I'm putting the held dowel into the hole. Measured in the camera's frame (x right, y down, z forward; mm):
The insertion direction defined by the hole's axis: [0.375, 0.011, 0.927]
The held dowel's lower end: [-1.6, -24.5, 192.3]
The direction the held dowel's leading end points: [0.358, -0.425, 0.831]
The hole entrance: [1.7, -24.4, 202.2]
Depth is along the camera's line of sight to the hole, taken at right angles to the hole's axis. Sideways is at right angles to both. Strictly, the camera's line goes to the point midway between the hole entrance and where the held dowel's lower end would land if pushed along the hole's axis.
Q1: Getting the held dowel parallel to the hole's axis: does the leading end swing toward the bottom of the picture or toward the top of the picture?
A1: Down
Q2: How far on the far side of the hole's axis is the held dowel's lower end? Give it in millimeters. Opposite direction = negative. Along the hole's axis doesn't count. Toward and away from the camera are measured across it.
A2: -0.6
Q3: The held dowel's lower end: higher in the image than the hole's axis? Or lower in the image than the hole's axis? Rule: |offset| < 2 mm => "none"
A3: none
